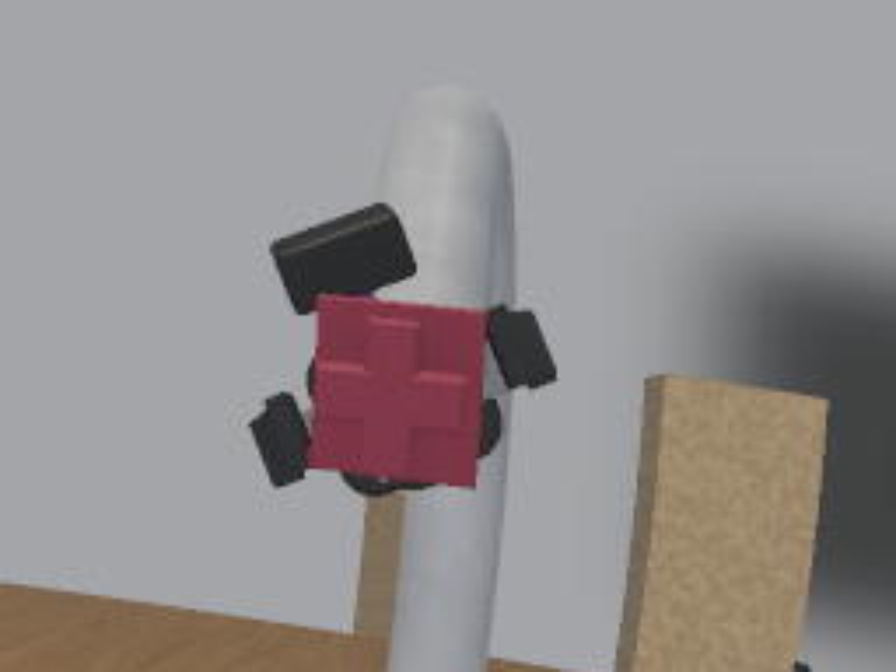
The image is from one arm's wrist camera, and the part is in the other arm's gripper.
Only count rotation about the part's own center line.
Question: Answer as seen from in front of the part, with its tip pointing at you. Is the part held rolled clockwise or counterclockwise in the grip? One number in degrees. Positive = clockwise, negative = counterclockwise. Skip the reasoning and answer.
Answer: 26
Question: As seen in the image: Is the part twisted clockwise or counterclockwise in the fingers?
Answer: Clockwise
